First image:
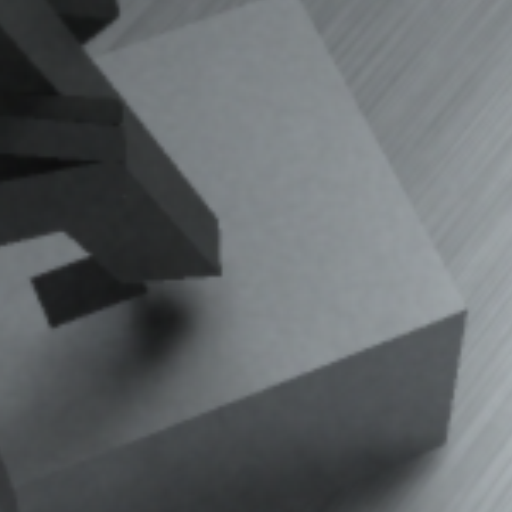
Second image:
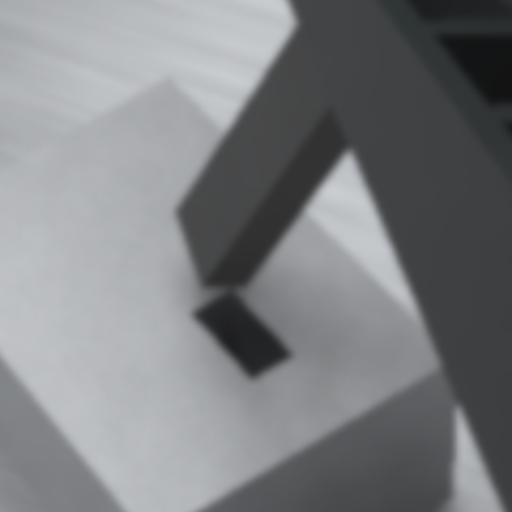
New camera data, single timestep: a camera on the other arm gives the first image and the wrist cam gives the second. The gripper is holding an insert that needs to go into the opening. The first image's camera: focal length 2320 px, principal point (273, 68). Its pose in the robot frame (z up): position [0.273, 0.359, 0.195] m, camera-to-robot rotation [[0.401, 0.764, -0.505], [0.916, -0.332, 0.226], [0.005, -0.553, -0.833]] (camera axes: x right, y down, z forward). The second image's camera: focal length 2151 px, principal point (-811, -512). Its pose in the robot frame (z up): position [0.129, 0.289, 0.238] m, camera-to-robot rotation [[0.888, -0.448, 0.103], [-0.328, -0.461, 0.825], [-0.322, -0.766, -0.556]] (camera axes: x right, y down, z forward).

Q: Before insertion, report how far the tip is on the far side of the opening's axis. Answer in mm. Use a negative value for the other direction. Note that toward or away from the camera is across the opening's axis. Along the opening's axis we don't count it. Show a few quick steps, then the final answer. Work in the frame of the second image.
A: The second image: tip at (209, 250), opening at (241, 334)
The first image: tip at (171, 252), opening at (89, 285)
Let g be the gap along the axis, d the offset away from the second image's camera, and s the offset to the right in the second image
s ≈ -1.9 mm
In the second image it looks 6.7 mm out along the axis: 0.51 g + 0.86 d + 0.01 s = 6.7
In the first image it looks 1.4 mm out along the axis: 0.48 g - 0.32 d - 0.82 s = 1.4
Solving: g = 3.5 mm, d = 5.7 mm
Final answer: 5.7
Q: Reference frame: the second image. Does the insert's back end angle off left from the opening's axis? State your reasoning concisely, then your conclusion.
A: Tip at (209, 250)
20 mm back along its center line: (286, 139)
If it were straight, that would be at (194, 113)
The difference has a component of 88.8 px right
At about 13.5 px/mm, that's 88.8 / 13.5 = 6.6 mm
Its back end leans asin(6.6 / 20) = 19° that way, so its tip points left
Final answer: no
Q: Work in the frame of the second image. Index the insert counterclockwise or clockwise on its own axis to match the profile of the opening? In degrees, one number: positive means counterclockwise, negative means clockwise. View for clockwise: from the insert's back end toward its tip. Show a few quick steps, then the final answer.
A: Across its tip, its midline runs from (195, 212) to (222, 289)
Matched to the opening, that would run from (182, 215) to (236, 286)
So it's rolled about 22° clockwise
Final answer: 22
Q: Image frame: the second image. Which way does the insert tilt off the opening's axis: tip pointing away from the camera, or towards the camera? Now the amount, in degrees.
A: 5° away
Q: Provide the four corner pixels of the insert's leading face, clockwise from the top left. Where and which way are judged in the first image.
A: (121, 229), (219, 220), (222, 277), (123, 285)
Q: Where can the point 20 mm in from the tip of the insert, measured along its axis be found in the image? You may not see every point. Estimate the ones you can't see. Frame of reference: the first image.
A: (113, 190)
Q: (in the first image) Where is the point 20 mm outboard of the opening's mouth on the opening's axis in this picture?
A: (69, 136)
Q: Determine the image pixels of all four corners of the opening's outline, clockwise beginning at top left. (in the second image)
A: (189, 313), (231, 288), (295, 355), (251, 381)
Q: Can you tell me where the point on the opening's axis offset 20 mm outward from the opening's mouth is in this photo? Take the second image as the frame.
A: (229, 199)
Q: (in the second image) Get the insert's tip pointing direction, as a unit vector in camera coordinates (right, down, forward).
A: [0.02, 0.70, 0.71]
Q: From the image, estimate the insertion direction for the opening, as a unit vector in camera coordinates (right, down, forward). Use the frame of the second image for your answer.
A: [0.32, 0.77, 0.56]
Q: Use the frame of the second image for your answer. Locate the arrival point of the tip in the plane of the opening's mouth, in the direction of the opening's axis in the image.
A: (211, 273)
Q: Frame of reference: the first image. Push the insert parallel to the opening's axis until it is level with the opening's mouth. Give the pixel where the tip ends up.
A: (173, 277)
